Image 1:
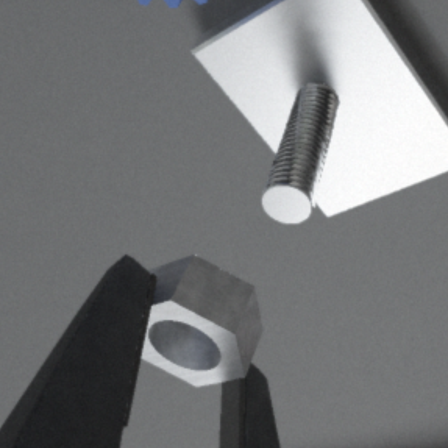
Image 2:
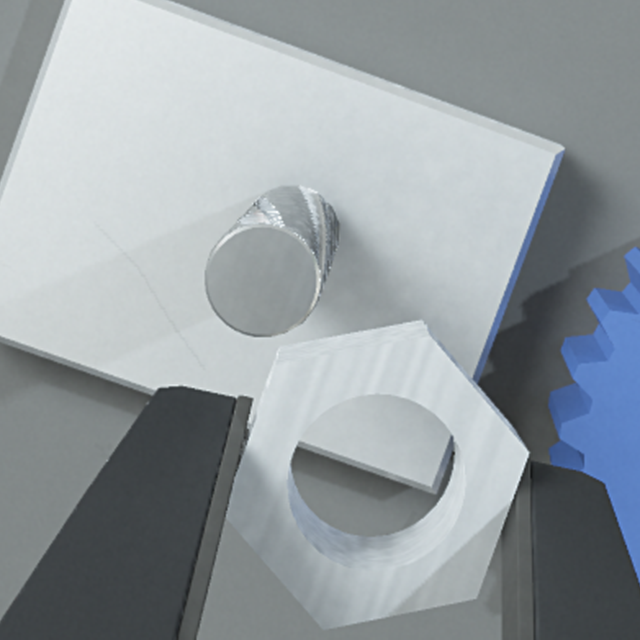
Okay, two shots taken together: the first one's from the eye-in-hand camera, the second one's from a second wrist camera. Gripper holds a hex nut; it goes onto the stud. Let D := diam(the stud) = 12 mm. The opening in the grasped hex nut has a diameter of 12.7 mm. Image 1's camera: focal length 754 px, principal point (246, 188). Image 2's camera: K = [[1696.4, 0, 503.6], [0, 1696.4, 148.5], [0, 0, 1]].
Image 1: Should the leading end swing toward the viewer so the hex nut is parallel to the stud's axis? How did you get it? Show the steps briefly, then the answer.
Leading end at (206, 298)
10 mm back along its center line: (184, 345)
If it were straight, that would be at (189, 345)
The difference has a component of 1.3 px away from the viewer
At about 3.56 px/mm, that's 1.3 / 3.56 = 0.4 mm
Its tail end leans asin(0.4 / 10) = 2° that way, so its leading end points toward the viewer
Answer: no
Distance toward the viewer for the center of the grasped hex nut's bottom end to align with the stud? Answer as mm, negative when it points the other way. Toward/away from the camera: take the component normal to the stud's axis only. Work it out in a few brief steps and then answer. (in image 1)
Leading end at (206, 298), stud at (286, 205)
Gap along the axis ≈ 39.9 mm
Pushed straight on, it lands at (259, 155)
Its miss has a component of 38.4 px toward the viewer
Scale that way ≈ 3.46 px/mm
Offset = 38.4 / 3.46 = 11.1 mm
Answer: -11.1
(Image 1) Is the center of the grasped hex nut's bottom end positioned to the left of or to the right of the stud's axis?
left
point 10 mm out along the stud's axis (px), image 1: (276, 236)
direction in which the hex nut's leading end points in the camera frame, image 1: [0.31, -0.65, 0.70]
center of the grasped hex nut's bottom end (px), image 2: (372, 454)
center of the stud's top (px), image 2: (262, 281)
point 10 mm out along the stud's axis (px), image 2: (252, 297)
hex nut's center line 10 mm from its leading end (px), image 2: (376, 482)
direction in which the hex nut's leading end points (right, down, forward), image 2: [-0.11, -0.02, 0.99]
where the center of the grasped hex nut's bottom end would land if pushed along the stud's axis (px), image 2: (383, 354)
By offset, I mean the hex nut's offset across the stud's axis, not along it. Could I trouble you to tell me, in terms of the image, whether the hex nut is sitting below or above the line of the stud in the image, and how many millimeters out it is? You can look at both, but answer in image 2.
Below, 7.6 mm
